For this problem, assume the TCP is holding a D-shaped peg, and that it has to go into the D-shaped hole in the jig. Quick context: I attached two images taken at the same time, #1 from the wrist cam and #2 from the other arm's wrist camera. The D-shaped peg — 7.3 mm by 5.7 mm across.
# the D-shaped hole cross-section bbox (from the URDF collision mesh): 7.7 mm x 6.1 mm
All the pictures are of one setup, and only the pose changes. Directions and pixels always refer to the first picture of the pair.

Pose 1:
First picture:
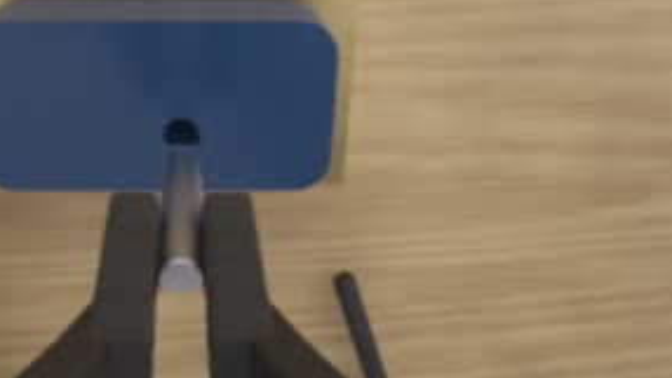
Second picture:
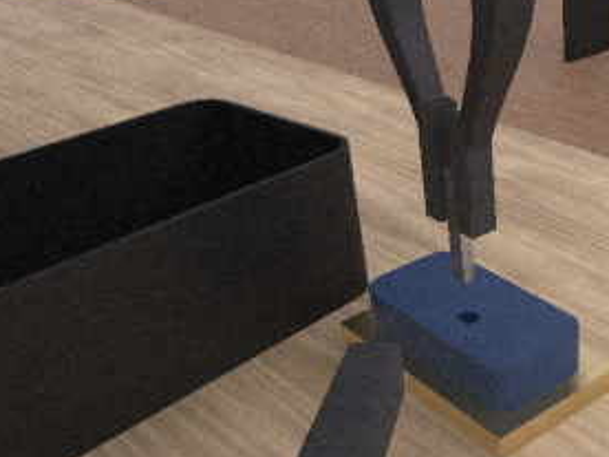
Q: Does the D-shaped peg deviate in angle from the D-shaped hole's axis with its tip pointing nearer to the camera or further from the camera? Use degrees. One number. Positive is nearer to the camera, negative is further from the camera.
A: 0
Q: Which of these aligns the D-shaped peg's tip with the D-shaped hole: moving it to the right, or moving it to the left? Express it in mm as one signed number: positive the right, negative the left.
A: 0.0
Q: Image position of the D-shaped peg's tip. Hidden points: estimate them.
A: (180, 168)
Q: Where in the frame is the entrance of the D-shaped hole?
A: (180, 136)
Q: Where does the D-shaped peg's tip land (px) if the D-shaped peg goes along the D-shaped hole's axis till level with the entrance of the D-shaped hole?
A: (180, 136)

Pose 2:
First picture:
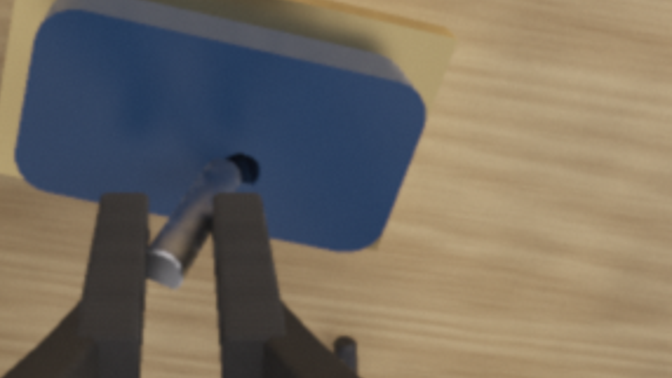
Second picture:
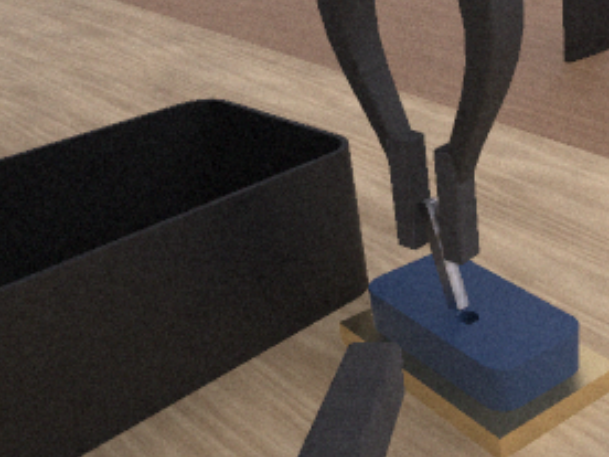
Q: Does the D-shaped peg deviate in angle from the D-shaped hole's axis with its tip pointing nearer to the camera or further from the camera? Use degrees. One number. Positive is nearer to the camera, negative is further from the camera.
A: -5
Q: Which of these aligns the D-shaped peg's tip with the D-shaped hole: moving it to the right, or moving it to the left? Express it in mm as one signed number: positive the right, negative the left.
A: 3.3
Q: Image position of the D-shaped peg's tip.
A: (222, 175)
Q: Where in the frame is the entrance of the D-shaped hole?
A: (239, 172)
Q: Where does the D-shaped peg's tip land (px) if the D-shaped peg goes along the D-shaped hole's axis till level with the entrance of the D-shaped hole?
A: (221, 169)
